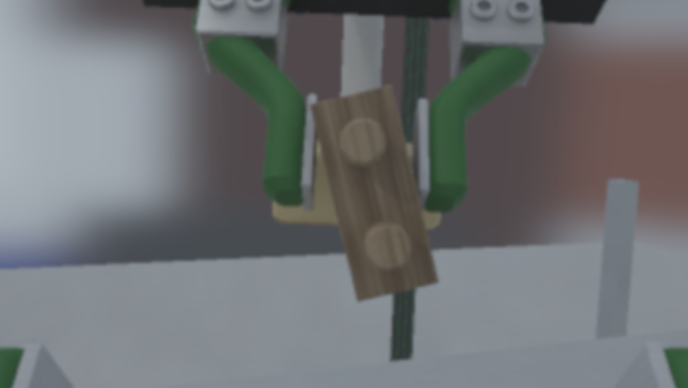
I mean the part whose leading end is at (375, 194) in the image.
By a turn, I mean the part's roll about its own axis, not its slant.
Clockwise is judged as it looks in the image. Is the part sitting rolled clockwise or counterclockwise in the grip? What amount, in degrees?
Counterclockwise, 16°
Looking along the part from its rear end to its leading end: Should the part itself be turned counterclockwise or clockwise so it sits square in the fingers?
Counterclockwise
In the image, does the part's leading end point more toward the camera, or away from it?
Toward
